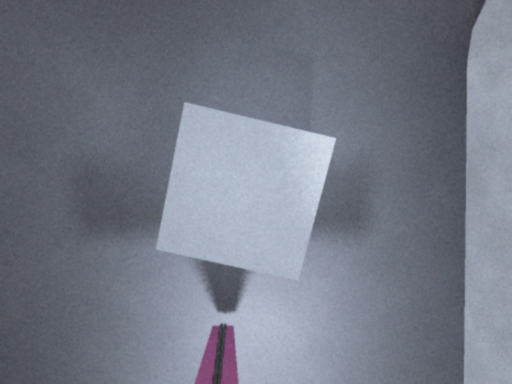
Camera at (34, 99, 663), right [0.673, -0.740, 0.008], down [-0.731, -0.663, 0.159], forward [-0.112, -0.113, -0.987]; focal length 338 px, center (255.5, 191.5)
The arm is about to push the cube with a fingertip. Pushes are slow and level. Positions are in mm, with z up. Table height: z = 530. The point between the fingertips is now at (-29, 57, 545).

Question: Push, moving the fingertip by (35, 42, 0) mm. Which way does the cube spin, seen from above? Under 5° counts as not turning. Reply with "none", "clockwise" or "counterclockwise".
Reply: clockwise
